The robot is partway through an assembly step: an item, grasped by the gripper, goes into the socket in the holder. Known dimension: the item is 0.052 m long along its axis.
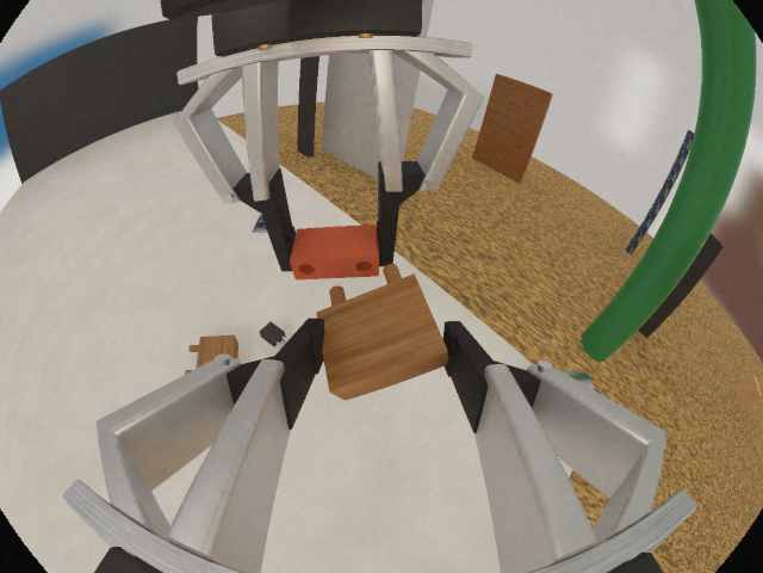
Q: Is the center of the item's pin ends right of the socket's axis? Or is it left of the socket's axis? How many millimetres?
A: 13.5 mm right
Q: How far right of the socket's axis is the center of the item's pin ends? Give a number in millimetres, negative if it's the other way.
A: +13.5
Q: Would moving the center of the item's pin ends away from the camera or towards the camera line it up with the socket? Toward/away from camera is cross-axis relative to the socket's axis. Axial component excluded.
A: towards
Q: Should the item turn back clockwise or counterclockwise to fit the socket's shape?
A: clockwise
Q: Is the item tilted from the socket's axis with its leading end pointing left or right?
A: left
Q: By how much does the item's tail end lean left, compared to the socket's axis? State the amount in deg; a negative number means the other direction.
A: -11
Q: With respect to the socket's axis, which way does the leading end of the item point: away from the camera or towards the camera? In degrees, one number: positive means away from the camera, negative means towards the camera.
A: +1
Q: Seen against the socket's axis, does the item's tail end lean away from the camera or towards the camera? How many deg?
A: 1° towards
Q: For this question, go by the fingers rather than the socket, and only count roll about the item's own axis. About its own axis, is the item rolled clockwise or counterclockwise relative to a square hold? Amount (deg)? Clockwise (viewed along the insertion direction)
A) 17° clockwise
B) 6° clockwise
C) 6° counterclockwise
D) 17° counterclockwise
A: D
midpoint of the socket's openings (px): (335, 268)
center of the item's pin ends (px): (362, 279)
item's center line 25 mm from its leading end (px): (375, 322)
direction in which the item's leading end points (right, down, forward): [-0.25, -0.73, 0.63]
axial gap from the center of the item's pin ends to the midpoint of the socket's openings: 3.7 mm
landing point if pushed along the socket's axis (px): (362, 273)
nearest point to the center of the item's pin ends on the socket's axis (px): (334, 274)
